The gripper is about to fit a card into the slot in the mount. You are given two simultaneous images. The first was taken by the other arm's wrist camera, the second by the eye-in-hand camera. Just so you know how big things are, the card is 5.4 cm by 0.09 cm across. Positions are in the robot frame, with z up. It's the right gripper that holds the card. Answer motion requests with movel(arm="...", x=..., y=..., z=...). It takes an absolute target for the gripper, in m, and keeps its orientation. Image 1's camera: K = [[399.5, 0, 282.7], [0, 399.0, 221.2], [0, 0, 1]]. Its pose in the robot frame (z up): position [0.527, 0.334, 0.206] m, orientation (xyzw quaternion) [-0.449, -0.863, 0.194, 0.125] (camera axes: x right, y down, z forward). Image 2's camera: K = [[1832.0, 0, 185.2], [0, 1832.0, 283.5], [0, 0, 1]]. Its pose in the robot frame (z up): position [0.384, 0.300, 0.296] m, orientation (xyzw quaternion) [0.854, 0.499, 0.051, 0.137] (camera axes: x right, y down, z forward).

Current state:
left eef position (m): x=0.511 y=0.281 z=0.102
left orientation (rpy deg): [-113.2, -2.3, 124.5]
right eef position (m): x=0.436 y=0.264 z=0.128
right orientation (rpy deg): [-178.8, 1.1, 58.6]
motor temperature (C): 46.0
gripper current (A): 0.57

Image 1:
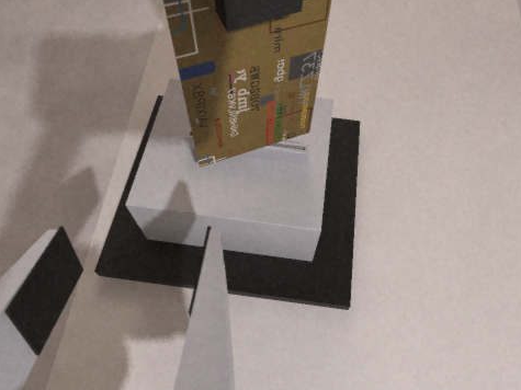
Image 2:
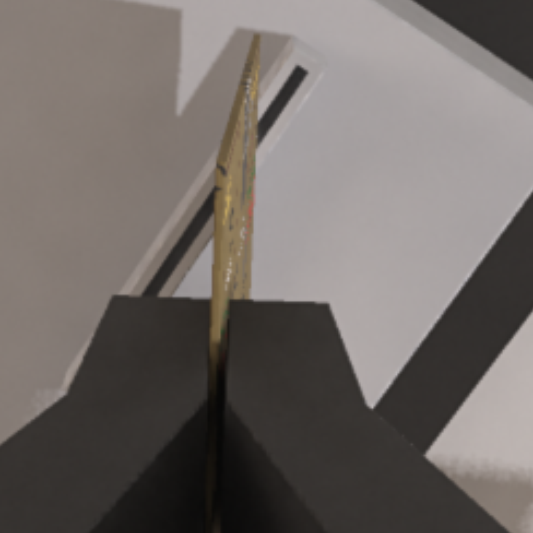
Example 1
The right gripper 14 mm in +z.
movel(arm="right", x=0.436, y=0.264, z=0.142)
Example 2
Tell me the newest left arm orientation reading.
[-113.2, -2.3, 124.5]
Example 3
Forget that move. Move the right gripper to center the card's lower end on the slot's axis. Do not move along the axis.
movel(arm="right", x=0.433, y=0.256, z=0.128)
